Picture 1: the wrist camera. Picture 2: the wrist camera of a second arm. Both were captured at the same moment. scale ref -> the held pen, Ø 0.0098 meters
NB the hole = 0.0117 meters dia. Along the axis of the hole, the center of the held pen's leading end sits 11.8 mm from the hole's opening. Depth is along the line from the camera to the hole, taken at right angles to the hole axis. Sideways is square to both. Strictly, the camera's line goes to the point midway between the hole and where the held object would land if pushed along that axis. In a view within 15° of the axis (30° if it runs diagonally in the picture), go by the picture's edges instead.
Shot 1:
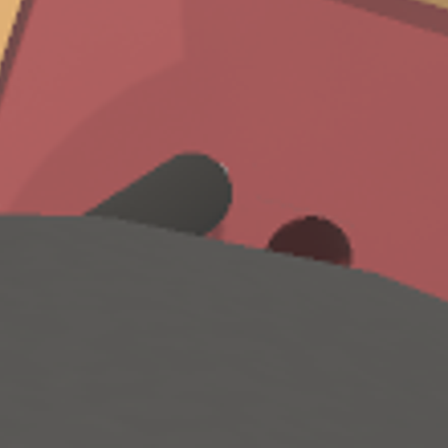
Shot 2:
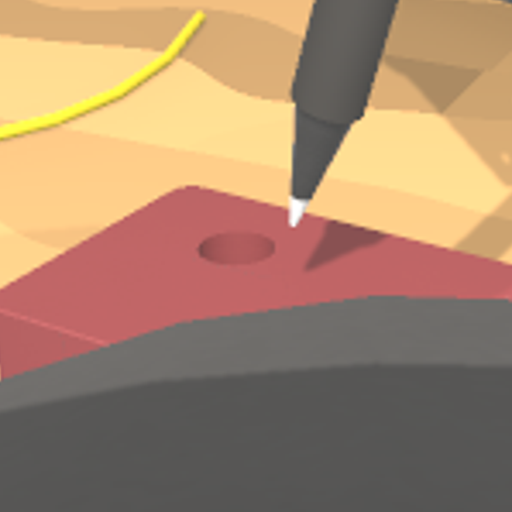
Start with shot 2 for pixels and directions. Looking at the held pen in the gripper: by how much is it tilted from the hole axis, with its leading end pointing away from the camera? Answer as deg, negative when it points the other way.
9
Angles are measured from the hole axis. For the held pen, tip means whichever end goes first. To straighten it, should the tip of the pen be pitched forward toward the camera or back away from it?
The tip should be pitched forward toward the camera.
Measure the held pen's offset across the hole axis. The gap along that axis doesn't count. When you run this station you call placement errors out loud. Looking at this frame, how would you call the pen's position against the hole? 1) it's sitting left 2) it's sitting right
2
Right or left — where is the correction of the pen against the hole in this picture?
Left
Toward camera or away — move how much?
18.0 mm away from the camera.
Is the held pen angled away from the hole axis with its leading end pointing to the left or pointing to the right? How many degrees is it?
15° left
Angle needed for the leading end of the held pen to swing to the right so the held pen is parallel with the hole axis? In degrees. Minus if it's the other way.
15
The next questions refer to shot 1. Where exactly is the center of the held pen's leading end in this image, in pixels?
(223, 170)
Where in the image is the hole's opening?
(307, 258)
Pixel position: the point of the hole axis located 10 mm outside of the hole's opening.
(317, 279)
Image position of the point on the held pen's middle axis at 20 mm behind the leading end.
(189, 195)
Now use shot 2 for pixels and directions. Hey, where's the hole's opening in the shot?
(236, 248)
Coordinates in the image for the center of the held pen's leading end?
(292, 224)
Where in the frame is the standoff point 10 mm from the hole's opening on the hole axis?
(233, 185)
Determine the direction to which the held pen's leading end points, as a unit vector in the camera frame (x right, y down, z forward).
[-0.28, 0.72, 0.64]
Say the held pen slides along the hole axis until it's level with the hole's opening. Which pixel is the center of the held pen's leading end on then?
(295, 302)
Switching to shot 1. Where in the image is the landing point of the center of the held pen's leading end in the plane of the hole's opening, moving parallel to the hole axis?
(215, 150)
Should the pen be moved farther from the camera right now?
Yes
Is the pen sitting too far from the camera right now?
No
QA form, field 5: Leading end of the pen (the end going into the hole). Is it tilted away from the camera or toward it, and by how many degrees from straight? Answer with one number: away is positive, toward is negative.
11°
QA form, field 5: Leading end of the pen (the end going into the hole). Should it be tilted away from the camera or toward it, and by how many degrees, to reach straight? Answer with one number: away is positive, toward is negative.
-11°
